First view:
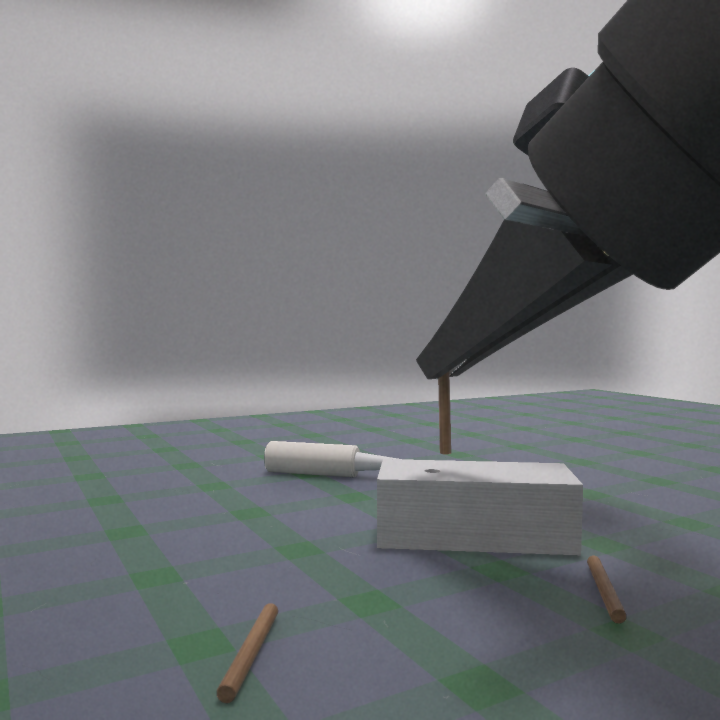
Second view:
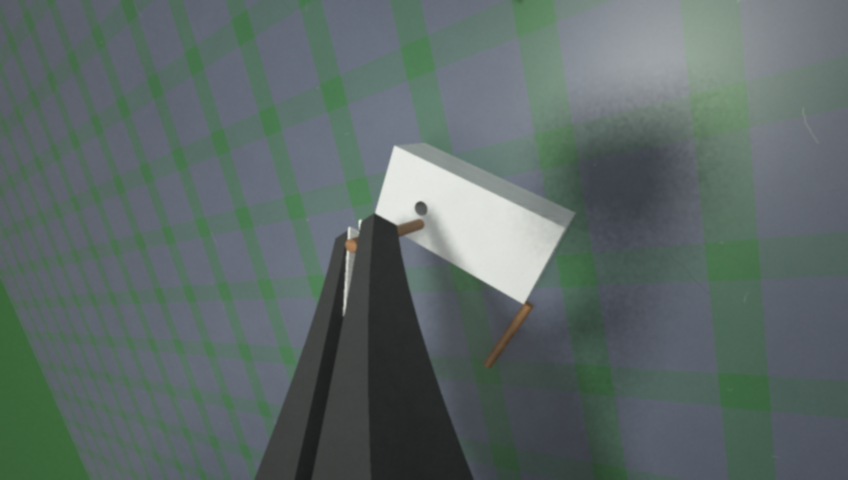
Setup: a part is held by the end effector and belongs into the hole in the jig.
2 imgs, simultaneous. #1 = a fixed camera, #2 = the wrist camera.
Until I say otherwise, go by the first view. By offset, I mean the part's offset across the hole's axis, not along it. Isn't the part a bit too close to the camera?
Yes
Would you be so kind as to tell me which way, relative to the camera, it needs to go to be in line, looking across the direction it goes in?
Away from the camera
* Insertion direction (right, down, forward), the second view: [0.48, -0.26, 0.84]
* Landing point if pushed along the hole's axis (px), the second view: (428, 220)
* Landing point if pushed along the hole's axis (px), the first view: (445, 473)
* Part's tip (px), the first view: (445, 453)
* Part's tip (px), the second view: (419, 224)
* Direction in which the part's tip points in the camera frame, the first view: [0.02, 1.00, 0.01]
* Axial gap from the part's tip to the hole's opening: 7.3 mm
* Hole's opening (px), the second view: (421, 208)
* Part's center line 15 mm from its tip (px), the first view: (444, 412)
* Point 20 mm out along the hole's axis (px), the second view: (393, 219)
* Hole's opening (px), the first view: (432, 470)
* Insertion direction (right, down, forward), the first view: [0.00, 1.00, 0.08]
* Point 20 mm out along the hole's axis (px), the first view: (432, 417)
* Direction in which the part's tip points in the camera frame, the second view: [0.49, -0.19, 0.85]
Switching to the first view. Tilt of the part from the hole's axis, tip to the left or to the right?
Right
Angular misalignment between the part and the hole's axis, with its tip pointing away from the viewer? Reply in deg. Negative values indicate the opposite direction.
-3
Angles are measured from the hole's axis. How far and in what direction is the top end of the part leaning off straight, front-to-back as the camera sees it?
3° away from the camera
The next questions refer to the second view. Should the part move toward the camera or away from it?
away
